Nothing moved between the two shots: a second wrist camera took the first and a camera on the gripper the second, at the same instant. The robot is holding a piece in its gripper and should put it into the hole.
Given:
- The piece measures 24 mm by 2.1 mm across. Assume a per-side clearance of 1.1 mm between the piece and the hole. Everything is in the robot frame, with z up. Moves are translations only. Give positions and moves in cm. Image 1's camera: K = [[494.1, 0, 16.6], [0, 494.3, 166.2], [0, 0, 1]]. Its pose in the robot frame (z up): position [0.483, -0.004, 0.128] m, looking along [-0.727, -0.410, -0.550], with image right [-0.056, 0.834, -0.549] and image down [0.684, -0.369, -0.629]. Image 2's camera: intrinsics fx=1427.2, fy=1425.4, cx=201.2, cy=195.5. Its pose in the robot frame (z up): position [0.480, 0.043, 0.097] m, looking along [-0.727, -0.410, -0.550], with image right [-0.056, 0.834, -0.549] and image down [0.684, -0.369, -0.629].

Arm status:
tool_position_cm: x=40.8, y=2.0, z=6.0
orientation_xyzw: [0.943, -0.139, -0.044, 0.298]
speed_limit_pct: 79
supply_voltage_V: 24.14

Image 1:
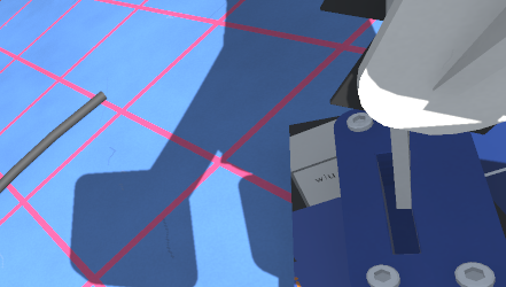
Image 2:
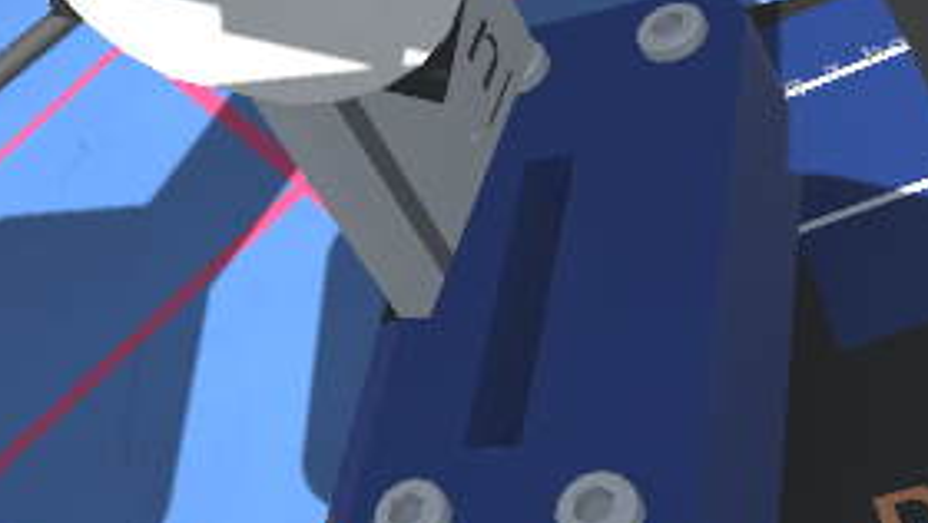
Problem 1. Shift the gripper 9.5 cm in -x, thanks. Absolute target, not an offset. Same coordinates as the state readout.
x=31.3, y=2.0, z=6.0
